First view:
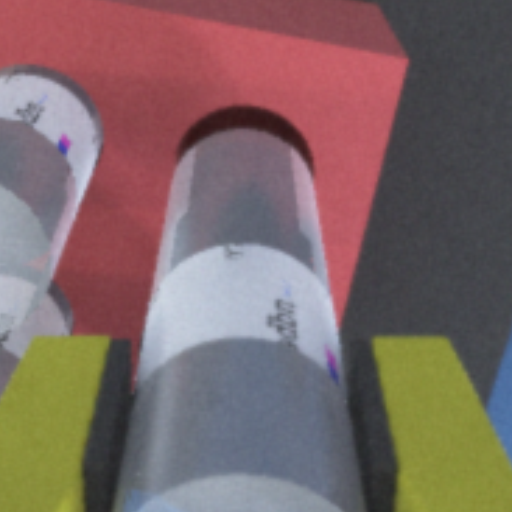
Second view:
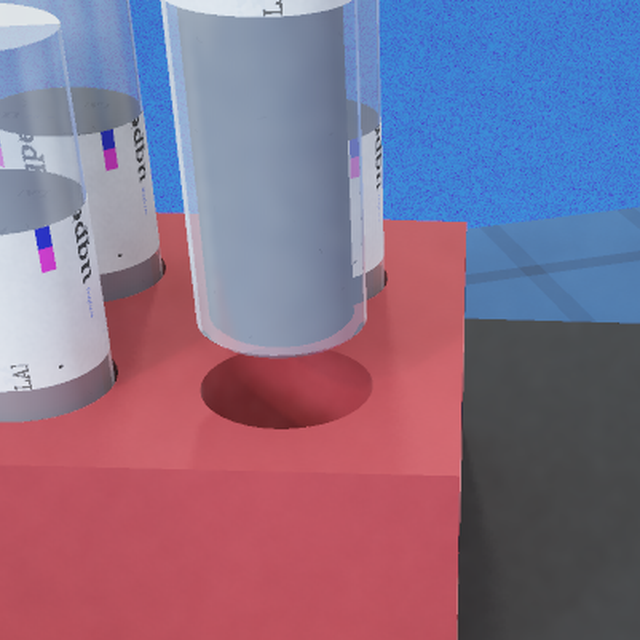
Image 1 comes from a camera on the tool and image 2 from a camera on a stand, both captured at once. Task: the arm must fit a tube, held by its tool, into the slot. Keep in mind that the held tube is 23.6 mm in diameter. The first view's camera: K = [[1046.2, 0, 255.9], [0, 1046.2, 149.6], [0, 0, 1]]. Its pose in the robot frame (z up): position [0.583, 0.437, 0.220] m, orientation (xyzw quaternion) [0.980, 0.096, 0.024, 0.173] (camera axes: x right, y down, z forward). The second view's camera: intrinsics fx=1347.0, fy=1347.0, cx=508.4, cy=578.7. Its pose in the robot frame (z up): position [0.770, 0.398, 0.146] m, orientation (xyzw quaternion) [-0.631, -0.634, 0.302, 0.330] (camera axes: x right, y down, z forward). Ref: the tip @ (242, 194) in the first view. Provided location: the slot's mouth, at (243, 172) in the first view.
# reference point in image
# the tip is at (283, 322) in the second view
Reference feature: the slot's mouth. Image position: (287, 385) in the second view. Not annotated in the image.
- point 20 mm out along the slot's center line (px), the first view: (243, 219)
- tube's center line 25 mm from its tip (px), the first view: (241, 261)
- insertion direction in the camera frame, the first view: [-0.01, -0.34, 0.94]
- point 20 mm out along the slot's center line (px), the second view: (278, 255)
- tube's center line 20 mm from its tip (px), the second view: (273, 184)
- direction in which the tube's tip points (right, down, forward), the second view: [-0.04, 0.80, 0.60]
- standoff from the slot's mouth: 9.8 mm
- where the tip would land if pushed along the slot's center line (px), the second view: (287, 384)
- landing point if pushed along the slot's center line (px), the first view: (242, 172)

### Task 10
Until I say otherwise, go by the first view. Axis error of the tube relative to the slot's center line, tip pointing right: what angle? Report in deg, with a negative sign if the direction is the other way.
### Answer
0

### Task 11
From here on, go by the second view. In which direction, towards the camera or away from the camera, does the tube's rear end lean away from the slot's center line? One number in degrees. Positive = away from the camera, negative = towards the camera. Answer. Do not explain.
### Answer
0
